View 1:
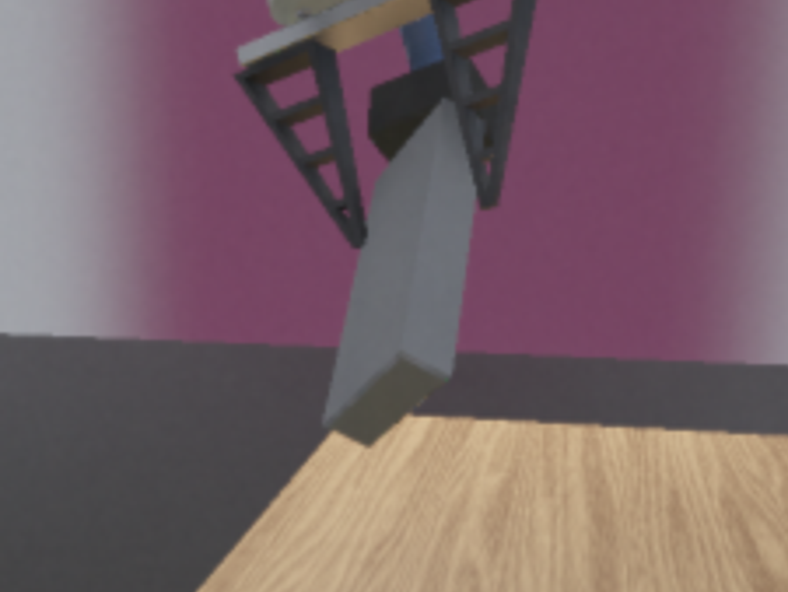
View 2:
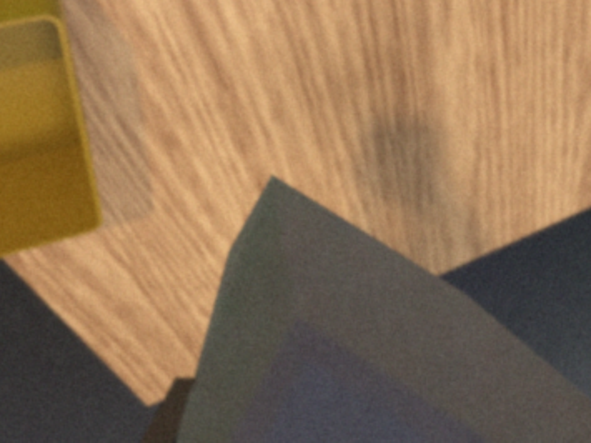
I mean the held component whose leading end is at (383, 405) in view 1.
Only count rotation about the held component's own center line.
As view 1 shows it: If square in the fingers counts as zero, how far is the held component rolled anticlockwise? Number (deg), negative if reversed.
31

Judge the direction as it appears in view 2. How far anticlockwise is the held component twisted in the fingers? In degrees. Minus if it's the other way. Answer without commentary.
-31

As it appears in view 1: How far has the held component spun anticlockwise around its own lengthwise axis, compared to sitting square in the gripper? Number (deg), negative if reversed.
31
